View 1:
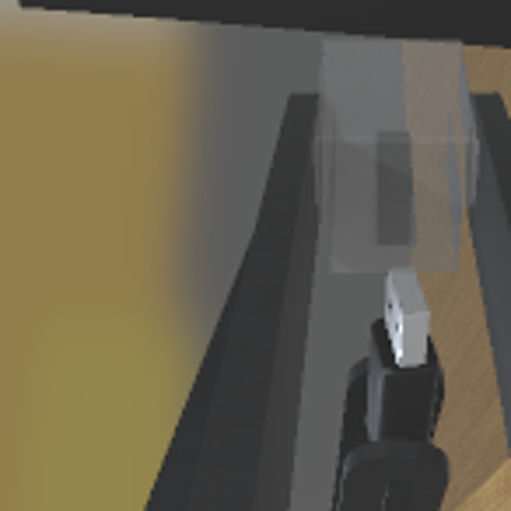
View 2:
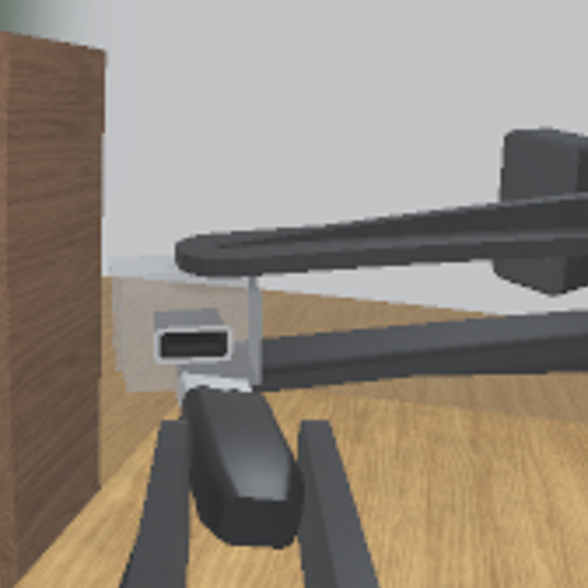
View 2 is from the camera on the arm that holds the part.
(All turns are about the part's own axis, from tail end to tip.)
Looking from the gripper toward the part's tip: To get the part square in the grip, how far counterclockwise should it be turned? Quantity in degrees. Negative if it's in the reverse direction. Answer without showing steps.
+11
